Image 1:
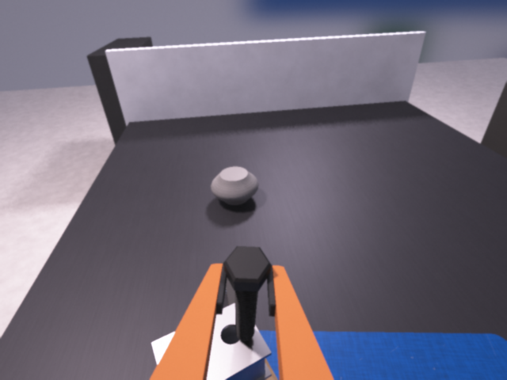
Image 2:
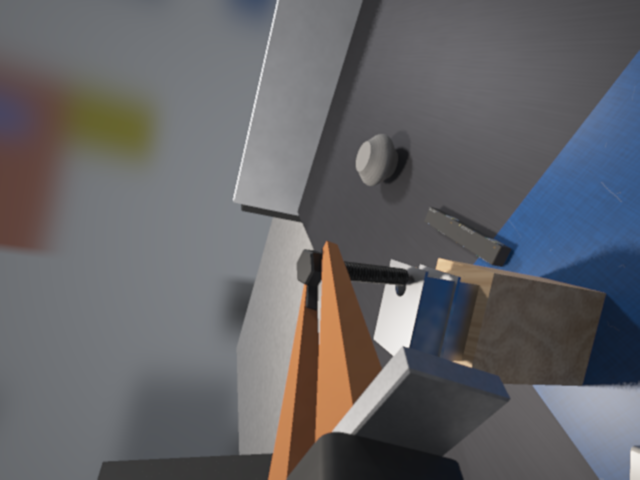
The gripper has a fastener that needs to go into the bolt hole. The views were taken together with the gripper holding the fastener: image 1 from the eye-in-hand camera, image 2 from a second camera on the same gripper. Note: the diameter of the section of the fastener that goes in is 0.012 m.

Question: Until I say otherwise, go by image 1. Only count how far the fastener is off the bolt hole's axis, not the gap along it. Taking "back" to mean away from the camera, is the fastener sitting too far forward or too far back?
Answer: too far forward
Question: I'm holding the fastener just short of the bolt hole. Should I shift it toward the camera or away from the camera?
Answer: I should shift it away from the camera.
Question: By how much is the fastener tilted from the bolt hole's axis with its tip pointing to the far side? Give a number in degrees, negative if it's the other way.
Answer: +10
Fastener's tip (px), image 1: x=245, y=331
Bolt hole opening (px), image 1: x=231, y=334
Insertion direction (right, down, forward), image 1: [0.04, 0.83, 0.56]
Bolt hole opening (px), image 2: x=400, y=286
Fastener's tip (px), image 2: x=403, y=277
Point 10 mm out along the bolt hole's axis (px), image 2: x=388, y=285
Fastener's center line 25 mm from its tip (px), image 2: x=374, y=274
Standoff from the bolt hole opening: 2.8 mm
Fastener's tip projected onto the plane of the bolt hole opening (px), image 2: x=406, y=277
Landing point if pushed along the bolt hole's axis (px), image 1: x=245, y=334
